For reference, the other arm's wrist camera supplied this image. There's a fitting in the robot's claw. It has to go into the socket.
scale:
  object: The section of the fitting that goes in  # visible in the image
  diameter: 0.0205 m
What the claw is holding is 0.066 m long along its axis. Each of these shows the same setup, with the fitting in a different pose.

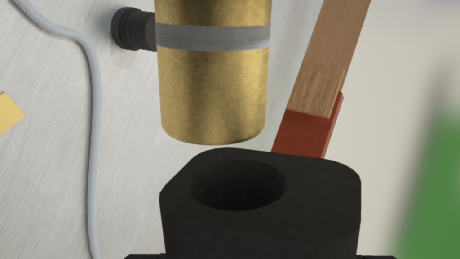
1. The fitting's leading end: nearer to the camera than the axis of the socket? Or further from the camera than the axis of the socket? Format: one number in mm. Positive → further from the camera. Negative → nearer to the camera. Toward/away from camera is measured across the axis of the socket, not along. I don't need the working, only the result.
1.4
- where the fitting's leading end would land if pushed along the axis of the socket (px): [216, 179]

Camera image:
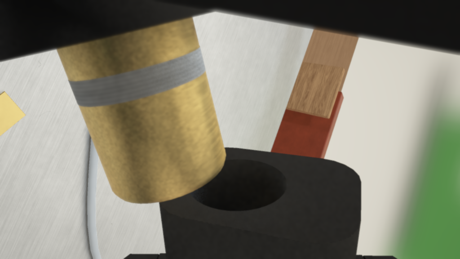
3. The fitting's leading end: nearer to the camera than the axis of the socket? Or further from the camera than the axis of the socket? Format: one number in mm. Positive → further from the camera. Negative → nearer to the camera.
-7.7
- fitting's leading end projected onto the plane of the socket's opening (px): [175, 208]

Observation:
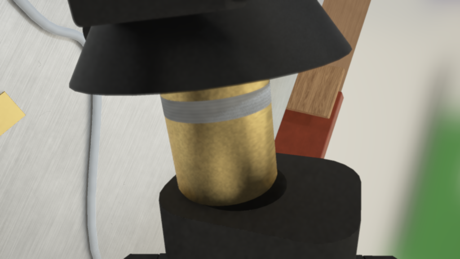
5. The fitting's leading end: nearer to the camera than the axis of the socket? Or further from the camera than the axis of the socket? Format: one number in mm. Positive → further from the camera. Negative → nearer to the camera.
-0.7
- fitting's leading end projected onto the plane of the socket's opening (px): [228, 183]

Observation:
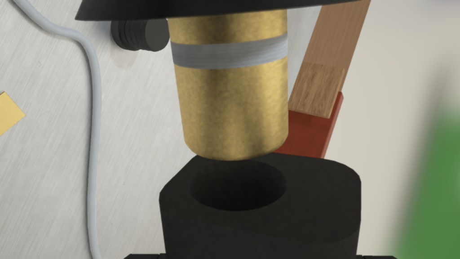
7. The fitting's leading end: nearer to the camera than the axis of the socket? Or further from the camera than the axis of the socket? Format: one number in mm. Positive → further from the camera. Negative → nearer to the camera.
0.0
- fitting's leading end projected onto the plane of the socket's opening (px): [237, 181]

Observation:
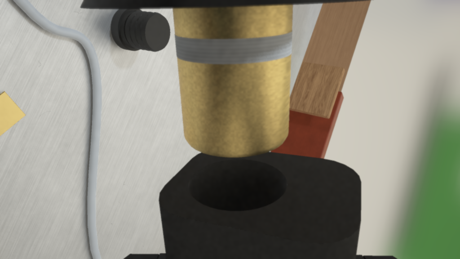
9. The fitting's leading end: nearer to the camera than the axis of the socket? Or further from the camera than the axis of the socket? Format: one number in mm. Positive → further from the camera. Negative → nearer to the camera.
0.0
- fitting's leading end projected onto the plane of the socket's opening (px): [237, 181]

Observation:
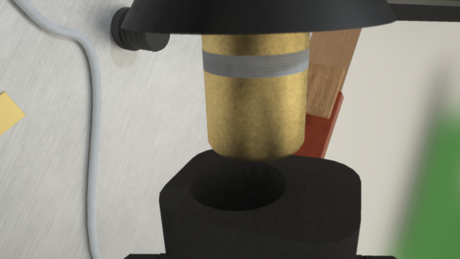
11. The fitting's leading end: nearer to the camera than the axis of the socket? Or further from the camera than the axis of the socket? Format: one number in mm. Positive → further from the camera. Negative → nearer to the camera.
4.8
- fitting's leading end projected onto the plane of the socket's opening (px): [255, 170]

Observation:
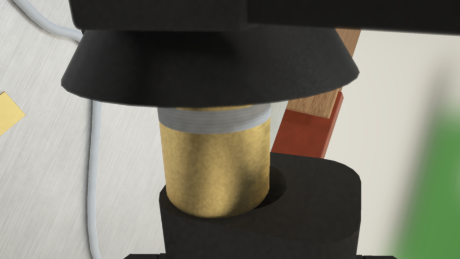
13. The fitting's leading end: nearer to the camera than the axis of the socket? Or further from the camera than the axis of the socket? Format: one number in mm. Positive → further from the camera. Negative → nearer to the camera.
-3.0
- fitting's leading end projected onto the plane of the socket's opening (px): [218, 190]
